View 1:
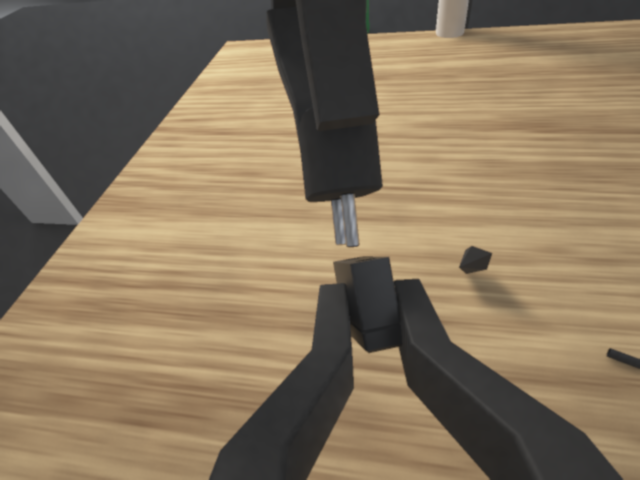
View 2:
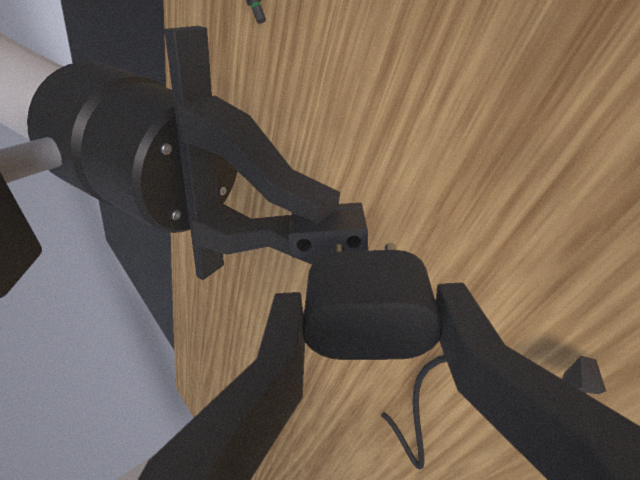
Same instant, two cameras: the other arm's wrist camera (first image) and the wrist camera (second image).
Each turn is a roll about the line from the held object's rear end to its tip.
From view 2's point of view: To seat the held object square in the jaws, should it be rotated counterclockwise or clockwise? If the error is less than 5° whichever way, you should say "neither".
neither
